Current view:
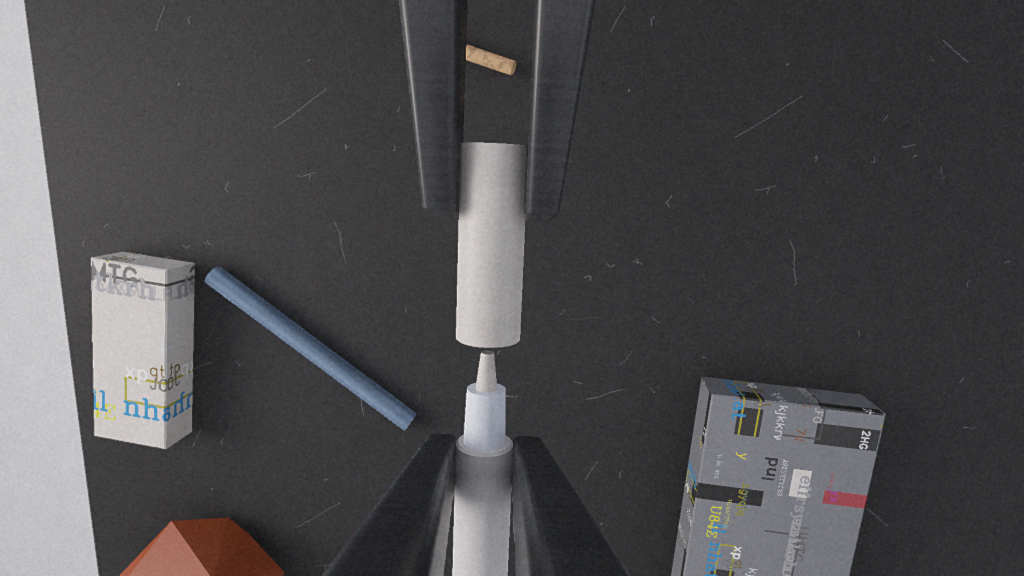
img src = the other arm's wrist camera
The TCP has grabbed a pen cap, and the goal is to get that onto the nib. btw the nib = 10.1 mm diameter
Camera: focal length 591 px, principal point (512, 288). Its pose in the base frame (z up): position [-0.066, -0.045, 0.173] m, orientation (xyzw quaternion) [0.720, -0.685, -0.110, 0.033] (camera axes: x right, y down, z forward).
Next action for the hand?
It's lined up and straight, so slide it straight on.

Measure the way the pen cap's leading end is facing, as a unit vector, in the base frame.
[-1.00, 0.00, 0.01]
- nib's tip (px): (487, 352)
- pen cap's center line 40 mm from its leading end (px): (493, 162)
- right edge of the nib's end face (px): (494, 352)
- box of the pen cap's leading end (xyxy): [456, 330, 519, 348]
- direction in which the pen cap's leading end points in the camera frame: [-0.04, 0.98, 0.19]
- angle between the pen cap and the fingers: 0°
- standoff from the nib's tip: 3 mm
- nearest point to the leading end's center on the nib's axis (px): (488, 339)
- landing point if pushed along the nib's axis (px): (487, 352)
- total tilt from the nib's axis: 0°
